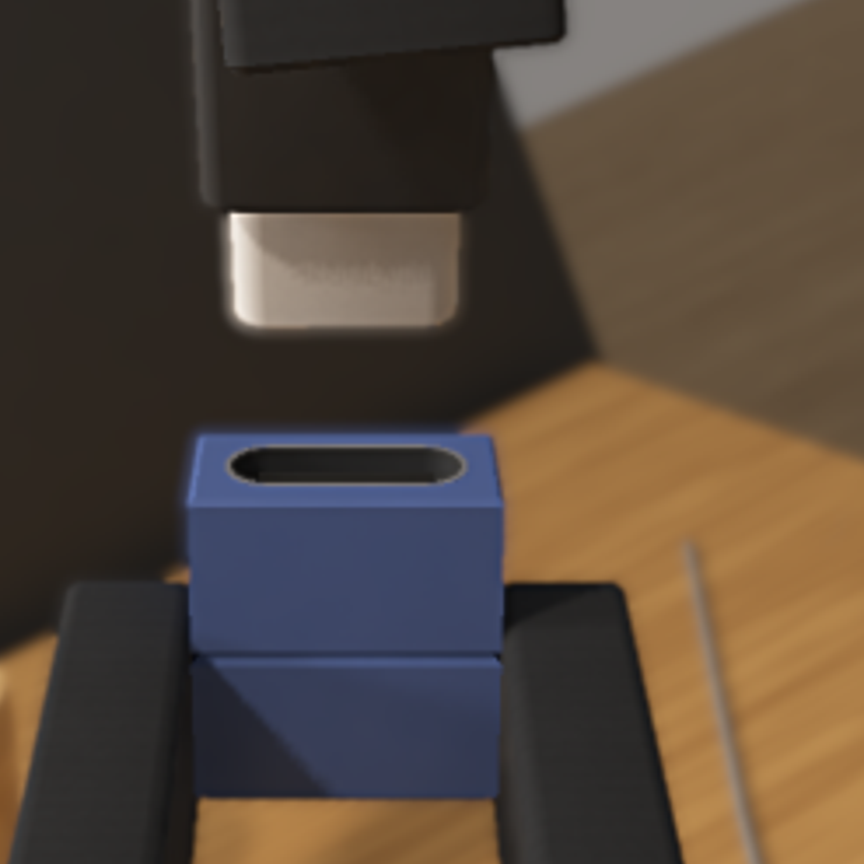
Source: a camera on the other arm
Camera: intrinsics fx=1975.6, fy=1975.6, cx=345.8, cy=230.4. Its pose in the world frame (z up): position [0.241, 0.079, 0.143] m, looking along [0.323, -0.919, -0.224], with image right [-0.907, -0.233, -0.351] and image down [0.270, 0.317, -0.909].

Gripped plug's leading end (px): x=345, y=309
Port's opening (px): x=346, y=465
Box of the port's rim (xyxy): [232, 448, 461, 483]
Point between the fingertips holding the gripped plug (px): x=391, y=36
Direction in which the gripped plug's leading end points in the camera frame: [0.01, 0.84, 0.55]
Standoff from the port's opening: 10.8 mm
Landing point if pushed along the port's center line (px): x=345, y=454
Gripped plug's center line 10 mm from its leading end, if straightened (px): x=345, y=167

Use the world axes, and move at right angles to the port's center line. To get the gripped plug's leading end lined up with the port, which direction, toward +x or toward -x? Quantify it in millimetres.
0.4 mm -x

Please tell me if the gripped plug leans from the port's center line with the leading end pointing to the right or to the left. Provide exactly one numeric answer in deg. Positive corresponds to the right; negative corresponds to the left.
0

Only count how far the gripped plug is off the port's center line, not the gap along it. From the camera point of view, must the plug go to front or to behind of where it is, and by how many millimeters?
To front, 1.7 mm

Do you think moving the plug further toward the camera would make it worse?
No

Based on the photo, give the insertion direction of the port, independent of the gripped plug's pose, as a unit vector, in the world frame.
[0.36, 0.00, -0.93]

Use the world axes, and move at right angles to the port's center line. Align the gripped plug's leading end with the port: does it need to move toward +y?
Yes

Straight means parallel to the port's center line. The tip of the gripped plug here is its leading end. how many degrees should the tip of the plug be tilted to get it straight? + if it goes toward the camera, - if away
+14°

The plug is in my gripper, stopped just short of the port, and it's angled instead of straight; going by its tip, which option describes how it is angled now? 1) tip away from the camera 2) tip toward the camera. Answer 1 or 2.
1
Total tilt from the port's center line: 14°
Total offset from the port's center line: 1.7 mm
